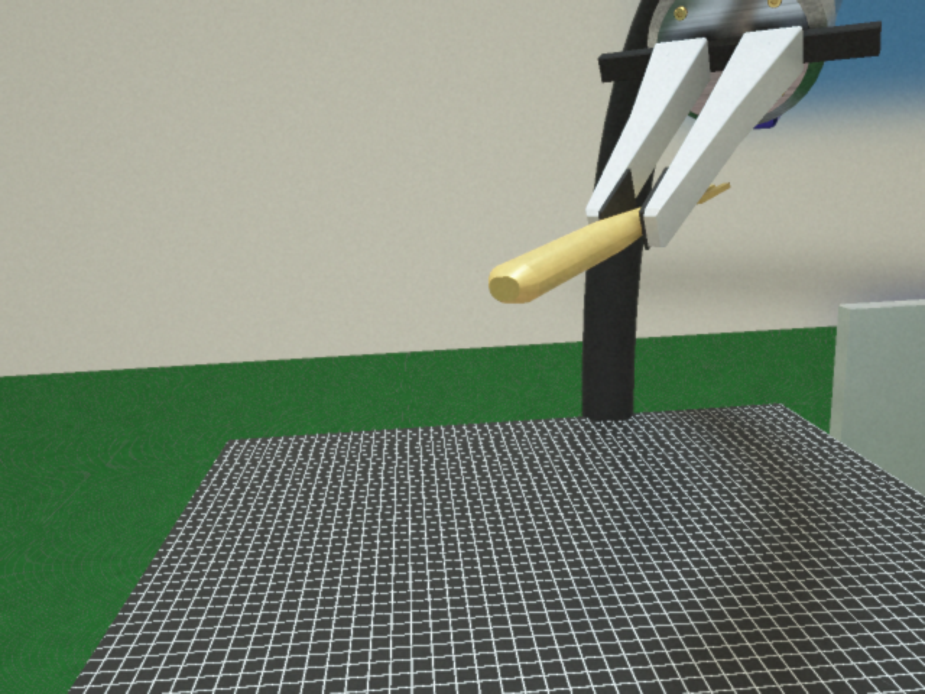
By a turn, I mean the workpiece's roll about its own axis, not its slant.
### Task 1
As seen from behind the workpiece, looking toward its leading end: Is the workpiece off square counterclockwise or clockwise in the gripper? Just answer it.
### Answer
Clockwise
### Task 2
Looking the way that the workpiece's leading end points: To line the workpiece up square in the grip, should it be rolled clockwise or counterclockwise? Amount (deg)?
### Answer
Counterclockwise, 5°
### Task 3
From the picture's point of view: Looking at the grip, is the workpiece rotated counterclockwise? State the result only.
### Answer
Yes
